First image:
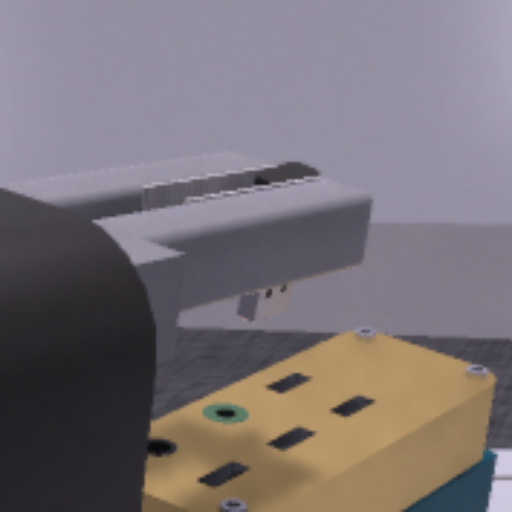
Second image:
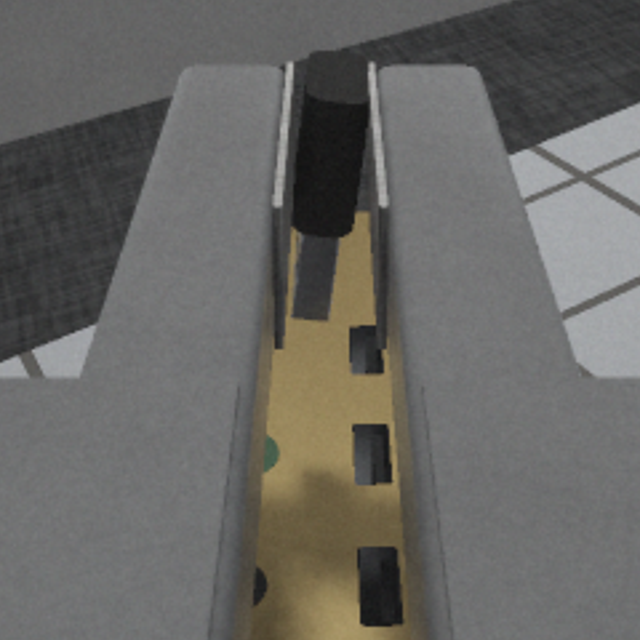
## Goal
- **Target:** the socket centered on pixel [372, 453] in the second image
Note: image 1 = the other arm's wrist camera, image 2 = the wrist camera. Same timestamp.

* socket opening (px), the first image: [291, 438]
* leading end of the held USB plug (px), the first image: [262, 312]
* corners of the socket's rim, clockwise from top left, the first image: [264, 443], [298, 426], [317, 433], [284, 451]
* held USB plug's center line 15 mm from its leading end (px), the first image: [275, 242]
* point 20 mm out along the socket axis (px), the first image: [300, 348]
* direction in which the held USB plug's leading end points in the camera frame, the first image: [-0.18, 0.80, 0.58]
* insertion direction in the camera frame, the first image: [-0.09, 0.85, 0.52]
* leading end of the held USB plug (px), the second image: [310, 294]
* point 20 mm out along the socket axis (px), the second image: [373, 323]
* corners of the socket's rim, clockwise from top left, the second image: [352, 423], [388, 423], [393, 484], [354, 484]
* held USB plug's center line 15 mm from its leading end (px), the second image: [324, 185]
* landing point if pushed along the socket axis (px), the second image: [311, 468]
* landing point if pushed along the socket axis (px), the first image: [252, 431]
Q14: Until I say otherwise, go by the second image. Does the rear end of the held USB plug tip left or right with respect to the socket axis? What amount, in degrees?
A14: 6.7 degrees right
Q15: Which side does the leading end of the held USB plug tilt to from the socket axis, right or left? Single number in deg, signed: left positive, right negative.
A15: 6.7
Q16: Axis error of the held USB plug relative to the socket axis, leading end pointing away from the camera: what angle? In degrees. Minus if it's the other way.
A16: 0.3
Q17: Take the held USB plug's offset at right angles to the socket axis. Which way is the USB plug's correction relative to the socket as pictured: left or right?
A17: Right
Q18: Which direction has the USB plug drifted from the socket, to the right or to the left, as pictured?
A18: It has drifted to the left.
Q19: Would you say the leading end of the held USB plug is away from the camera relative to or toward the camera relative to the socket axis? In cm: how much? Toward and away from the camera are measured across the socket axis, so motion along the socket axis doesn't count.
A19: 0.3 cm toward
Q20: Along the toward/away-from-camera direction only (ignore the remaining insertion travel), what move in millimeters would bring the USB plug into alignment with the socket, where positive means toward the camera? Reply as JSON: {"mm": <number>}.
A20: {"mm": -3}
